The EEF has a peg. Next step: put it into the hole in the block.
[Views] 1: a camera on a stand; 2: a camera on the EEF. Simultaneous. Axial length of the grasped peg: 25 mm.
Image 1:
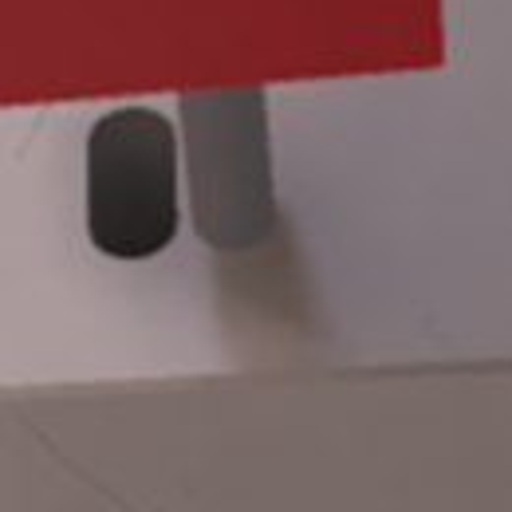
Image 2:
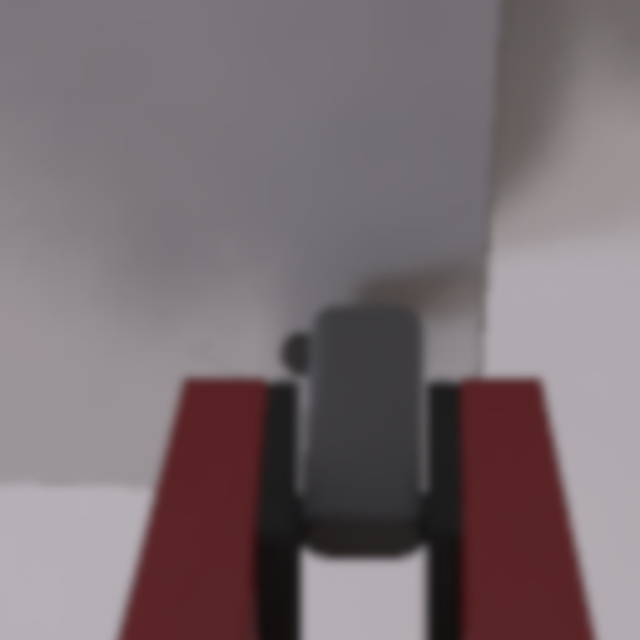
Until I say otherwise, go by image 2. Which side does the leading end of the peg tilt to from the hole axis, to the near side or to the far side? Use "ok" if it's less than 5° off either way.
ok
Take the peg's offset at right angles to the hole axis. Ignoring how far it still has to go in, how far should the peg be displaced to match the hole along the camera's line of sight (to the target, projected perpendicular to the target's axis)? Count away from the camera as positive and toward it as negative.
+4.2 mm
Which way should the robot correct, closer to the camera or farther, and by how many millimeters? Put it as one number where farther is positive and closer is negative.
+4.2 mm
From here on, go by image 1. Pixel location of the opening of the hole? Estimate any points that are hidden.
(132, 182)
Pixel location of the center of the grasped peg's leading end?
(230, 179)
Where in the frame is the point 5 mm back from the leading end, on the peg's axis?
(222, 103)
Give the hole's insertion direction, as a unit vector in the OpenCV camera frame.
[0.06, 0.56, 0.83]
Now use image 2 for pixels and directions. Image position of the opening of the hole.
(335, 355)
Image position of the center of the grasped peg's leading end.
(367, 324)
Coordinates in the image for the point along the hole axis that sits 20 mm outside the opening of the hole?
(323, 525)
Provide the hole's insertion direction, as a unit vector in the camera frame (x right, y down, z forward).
[0.02, -0.37, 0.93]
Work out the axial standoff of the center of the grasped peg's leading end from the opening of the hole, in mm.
2.5 mm
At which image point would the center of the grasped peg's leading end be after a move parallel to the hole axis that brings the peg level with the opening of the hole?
(368, 305)
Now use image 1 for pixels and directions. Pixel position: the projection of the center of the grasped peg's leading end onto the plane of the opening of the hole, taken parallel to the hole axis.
(234, 217)
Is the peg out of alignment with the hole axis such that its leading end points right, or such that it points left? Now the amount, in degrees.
0°
